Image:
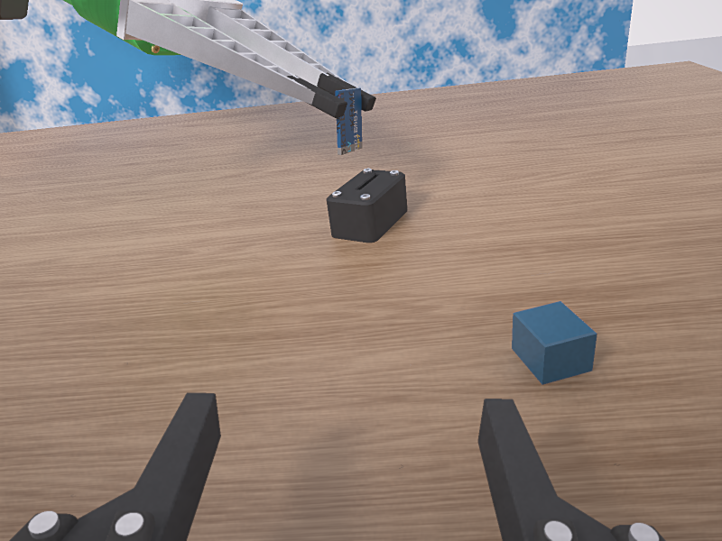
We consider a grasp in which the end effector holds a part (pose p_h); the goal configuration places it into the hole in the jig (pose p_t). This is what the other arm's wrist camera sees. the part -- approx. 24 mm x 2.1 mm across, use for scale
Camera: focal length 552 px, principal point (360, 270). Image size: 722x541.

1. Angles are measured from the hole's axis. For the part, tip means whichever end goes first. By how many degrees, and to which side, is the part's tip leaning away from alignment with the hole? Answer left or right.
5 degrees, left
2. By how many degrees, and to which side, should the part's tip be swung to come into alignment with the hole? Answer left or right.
5 degrees, right
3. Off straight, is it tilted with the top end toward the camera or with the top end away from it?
Top away
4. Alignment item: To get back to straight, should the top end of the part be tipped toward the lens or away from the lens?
The top end should be tipped 8° toward the lens.
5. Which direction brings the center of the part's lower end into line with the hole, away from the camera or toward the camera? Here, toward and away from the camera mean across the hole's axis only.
Toward
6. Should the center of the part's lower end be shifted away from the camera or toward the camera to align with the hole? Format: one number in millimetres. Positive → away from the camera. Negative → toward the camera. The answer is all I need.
-2.9
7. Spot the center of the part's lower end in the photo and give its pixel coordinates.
(350, 151)
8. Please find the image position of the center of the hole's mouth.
(368, 181)
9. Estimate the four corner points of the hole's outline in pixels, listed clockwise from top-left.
(355, 189), (375, 173), (379, 173), (359, 189)
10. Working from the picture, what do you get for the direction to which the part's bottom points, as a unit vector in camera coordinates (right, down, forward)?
[0.02, 0.93, 0.37]
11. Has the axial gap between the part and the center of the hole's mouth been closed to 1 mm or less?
No
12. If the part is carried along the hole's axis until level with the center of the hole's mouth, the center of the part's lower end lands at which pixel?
(353, 180)
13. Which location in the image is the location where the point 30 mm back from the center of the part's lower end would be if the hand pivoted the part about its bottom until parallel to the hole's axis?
(343, 94)
